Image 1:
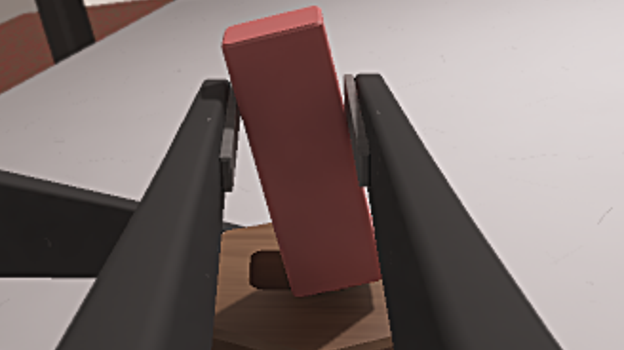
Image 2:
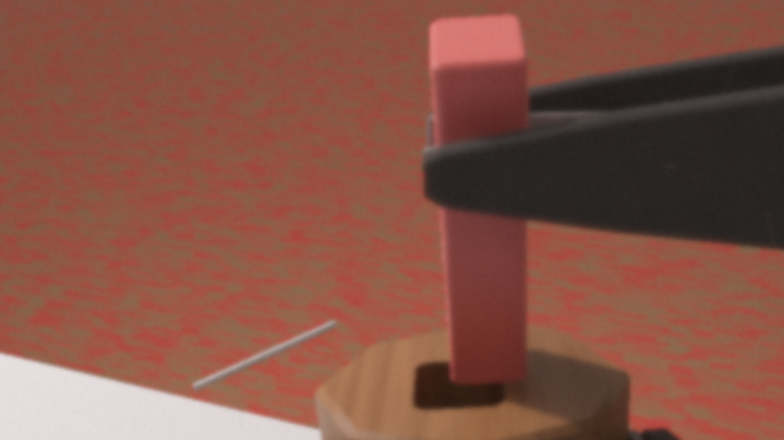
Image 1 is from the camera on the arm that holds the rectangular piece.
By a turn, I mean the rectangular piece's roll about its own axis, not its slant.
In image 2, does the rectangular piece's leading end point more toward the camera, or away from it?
away
